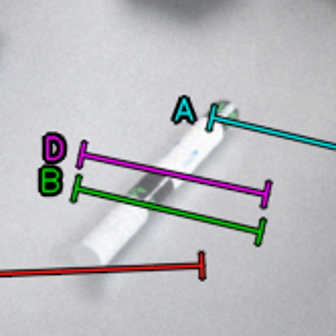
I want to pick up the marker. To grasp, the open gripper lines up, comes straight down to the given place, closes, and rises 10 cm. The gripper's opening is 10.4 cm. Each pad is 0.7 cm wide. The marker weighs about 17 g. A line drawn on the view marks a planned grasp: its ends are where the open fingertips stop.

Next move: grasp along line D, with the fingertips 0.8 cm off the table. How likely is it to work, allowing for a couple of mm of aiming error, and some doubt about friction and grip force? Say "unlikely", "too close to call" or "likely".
likely
